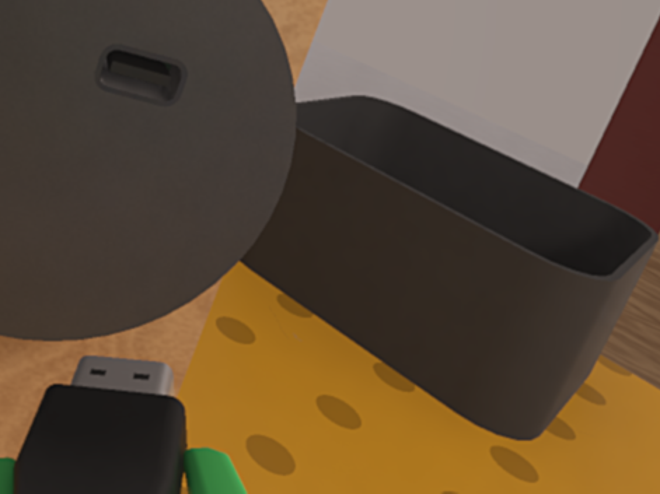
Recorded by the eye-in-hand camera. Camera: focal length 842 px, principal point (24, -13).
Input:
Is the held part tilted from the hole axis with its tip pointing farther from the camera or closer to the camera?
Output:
farther
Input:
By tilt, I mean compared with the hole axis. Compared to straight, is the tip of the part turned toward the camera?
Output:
No
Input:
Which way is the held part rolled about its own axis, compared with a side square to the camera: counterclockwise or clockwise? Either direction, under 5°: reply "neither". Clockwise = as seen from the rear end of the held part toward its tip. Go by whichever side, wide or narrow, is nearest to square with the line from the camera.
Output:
counterclockwise
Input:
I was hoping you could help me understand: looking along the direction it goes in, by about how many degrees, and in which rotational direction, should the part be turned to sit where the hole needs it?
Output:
20.7° clockwise
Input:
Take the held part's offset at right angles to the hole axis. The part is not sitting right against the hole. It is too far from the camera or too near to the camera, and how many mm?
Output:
Too far from the camera, by 34 mm.
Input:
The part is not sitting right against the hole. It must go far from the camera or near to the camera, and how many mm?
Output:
Near to the camera, by 34 mm.
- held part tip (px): (125, 379)
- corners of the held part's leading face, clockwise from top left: (77, 353), (172, 362), (175, 406), (80, 396)
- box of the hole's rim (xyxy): [97, 46, 185, 103]
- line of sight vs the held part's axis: 34.4°
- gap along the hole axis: 4.3 cm
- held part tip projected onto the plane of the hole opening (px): (102, 239)
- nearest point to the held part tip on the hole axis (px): (179, 171)
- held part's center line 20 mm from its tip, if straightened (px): (142, 478)
